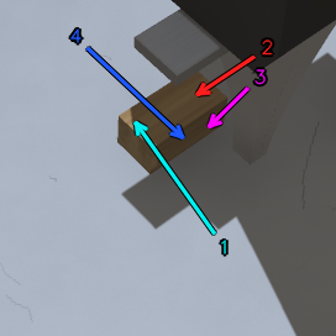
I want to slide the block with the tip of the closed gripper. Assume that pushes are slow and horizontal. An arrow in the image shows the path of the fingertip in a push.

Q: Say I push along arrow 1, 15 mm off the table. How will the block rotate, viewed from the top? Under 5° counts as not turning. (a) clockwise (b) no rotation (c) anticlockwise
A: a
